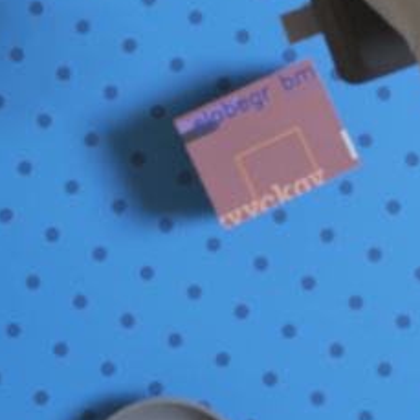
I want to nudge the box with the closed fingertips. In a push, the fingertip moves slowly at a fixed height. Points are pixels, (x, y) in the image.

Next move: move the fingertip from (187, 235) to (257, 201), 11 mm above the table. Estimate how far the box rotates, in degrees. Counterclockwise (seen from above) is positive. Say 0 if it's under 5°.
22

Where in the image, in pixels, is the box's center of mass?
(267, 141)
